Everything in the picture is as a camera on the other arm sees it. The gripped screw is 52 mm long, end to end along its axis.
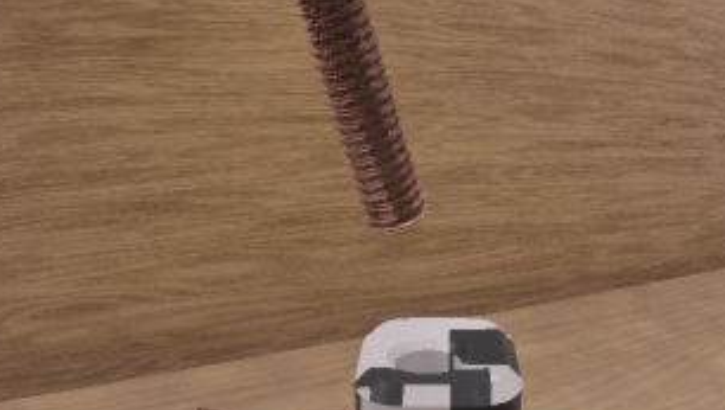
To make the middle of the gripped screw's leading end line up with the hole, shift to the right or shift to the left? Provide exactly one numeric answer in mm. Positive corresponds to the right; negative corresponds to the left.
+3.7
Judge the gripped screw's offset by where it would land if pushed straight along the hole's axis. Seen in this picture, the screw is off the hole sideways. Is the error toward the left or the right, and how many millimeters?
Toward the left, 3.7 mm
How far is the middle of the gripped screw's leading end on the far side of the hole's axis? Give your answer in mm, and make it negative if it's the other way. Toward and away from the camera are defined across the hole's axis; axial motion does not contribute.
-1.2
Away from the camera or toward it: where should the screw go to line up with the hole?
Away from it
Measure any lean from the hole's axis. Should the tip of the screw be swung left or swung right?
It should be swung left.
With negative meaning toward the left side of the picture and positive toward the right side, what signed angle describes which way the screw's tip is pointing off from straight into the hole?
+15°
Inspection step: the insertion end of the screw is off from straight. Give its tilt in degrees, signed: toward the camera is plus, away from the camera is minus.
-12°
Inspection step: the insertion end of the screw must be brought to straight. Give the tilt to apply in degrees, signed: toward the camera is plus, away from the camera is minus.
12°
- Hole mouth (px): (427, 355)
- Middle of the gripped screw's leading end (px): (397, 218)
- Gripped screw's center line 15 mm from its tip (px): (362, 104)
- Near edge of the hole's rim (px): (428, 369)
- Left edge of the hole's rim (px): (393, 356)
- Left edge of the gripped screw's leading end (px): (366, 226)
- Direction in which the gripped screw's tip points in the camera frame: [0.25, 0.82, 0.51]
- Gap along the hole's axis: 18.6 mm
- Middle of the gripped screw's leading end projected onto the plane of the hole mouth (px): (399, 359)
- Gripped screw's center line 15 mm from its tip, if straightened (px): (395, 95)
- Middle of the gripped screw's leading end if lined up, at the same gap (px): (427, 216)
